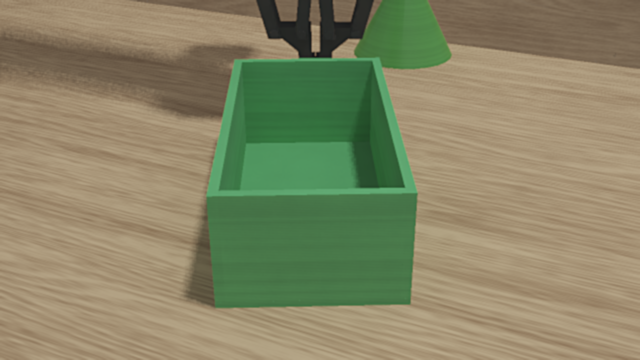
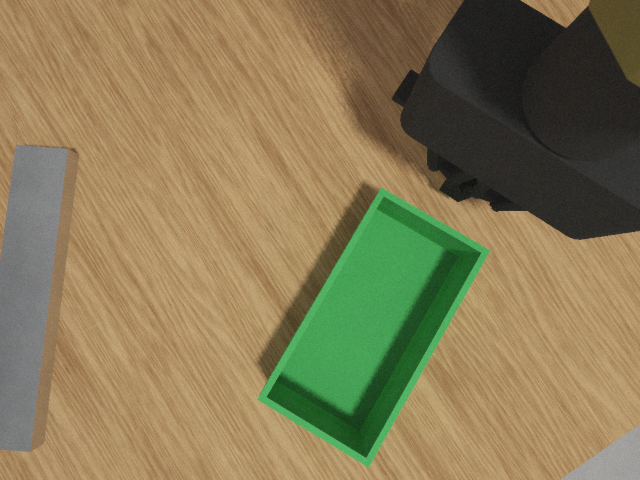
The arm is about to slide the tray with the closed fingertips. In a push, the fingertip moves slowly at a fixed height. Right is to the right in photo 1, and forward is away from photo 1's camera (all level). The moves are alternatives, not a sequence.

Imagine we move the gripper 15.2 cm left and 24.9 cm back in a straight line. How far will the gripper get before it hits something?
About 2.7 cm

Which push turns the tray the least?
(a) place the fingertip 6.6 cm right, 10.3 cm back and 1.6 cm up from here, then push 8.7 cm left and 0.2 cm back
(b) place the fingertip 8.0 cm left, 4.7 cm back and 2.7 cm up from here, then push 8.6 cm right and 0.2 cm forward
(a)

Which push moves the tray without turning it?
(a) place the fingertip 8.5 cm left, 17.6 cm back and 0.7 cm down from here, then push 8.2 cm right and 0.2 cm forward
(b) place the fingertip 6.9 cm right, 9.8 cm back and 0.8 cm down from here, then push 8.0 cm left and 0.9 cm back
(b)
